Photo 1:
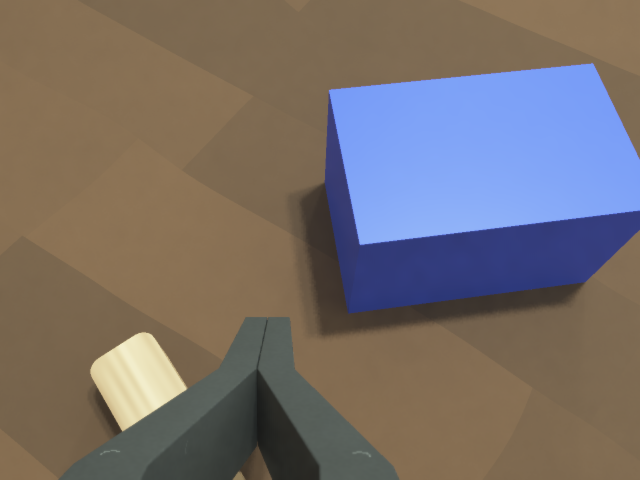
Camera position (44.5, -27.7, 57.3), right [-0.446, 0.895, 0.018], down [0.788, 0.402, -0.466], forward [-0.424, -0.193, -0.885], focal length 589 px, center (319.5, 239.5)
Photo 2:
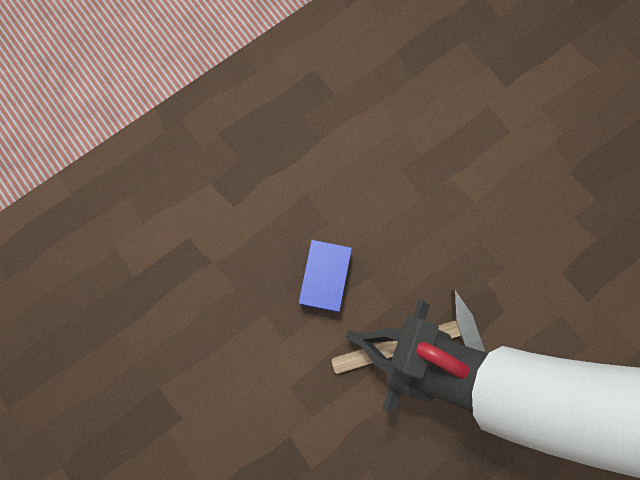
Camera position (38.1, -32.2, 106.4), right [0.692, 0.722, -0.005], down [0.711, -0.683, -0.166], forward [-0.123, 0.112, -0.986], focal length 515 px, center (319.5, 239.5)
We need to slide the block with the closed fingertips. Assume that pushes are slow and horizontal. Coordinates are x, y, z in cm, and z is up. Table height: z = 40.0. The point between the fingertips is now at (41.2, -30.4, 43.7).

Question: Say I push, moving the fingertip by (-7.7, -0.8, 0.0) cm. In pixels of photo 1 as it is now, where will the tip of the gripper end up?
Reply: (370, 112)

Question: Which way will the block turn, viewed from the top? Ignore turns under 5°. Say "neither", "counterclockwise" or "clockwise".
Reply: clockwise

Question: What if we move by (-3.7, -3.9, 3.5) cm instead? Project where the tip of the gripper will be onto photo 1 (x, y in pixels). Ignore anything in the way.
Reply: (184, 83)

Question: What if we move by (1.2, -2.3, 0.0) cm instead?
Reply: (157, 352)
